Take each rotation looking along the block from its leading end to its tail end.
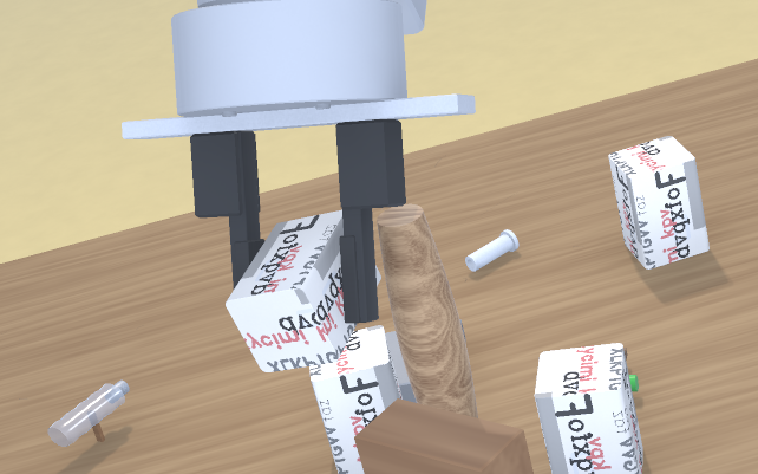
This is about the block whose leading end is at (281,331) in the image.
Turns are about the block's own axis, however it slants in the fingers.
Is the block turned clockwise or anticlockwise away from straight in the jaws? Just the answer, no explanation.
anticlockwise
